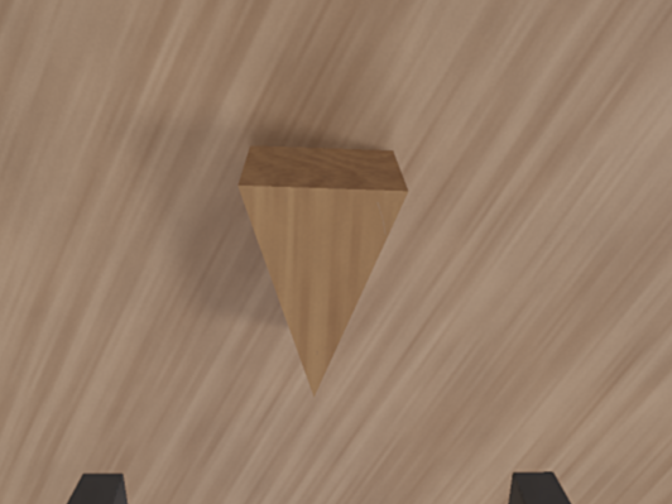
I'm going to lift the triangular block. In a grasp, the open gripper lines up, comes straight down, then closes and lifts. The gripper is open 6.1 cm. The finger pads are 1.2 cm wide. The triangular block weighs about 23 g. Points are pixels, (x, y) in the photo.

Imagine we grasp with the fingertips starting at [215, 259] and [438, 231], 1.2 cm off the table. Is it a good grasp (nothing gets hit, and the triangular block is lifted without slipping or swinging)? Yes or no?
Yes
